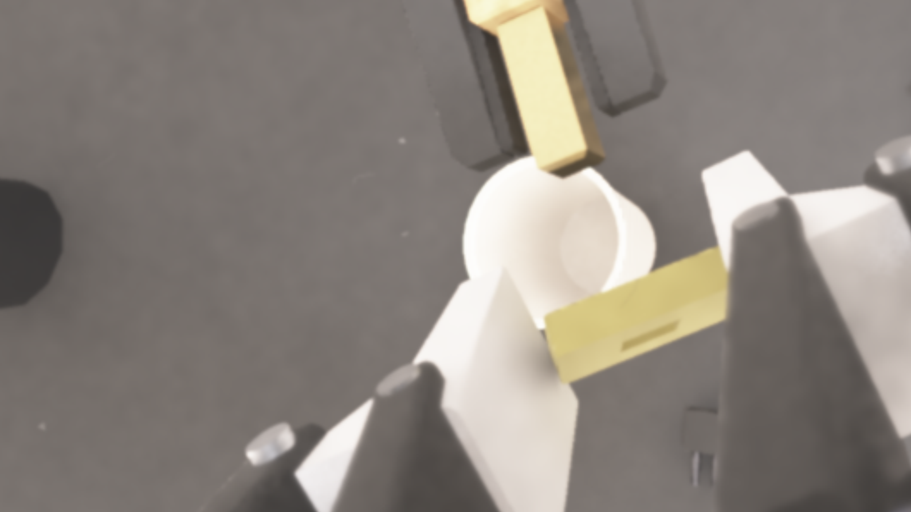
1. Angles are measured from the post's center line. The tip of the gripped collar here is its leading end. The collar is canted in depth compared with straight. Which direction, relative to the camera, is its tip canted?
Away from the camera
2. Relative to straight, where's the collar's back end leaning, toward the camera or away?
It's leaning toward the camera.
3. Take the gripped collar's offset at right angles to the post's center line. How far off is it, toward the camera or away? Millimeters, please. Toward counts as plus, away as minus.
-5.5 mm
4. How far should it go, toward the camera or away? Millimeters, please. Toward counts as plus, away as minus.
+5.5 mm
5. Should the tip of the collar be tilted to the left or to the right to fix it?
The tip should be tilted to the right.
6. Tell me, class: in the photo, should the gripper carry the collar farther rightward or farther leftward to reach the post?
It should carry it farther leftward.
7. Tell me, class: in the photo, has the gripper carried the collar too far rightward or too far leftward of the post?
It has carried it too far rightward.
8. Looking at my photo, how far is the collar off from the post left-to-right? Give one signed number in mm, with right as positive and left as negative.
+2.8 mm
